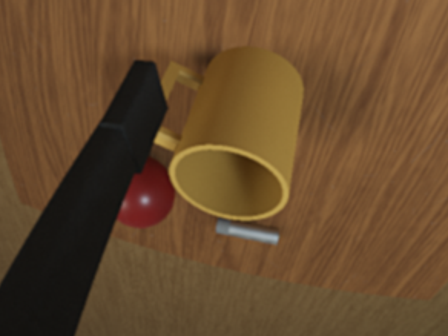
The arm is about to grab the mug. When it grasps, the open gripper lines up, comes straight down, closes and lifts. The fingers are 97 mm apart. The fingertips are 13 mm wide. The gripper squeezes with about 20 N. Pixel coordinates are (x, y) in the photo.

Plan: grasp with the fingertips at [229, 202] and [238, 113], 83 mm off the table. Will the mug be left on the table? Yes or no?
No
